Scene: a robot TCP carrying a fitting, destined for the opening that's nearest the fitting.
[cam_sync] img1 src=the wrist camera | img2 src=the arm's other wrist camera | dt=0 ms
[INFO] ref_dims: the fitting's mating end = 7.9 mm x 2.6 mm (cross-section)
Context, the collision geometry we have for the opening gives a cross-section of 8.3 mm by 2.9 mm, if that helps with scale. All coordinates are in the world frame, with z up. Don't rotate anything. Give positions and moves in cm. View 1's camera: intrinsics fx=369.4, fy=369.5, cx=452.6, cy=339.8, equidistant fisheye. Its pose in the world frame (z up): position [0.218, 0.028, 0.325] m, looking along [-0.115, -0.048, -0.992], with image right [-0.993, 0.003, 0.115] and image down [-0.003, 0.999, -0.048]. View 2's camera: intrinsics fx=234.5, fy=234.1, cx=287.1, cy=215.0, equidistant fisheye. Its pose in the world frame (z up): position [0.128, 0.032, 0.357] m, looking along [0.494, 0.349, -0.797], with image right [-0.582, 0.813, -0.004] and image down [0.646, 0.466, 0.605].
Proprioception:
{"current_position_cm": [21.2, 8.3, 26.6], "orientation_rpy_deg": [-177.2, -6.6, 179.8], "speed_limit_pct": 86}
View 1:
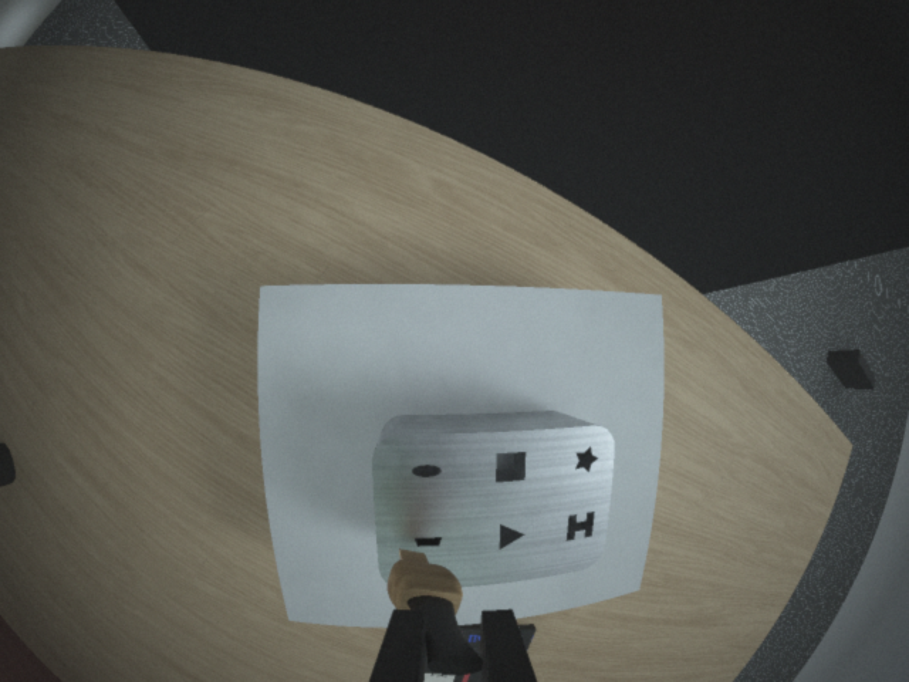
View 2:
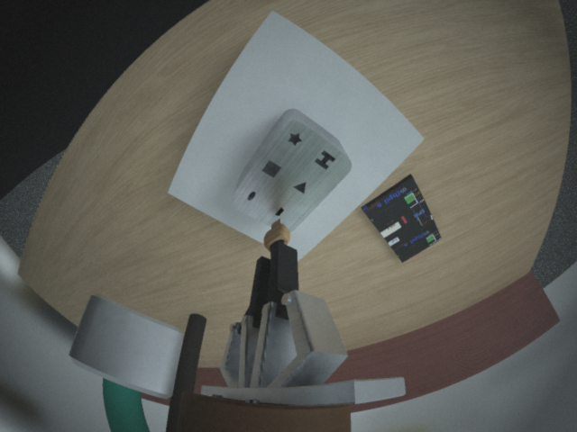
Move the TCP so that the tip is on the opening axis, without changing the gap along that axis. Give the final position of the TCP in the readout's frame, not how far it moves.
[20.7, 8.1, 26.6]

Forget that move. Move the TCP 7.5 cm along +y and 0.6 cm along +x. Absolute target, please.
[21.8, 15.8, 26.6]

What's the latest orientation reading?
[-177.2, -6.6, 179.8]
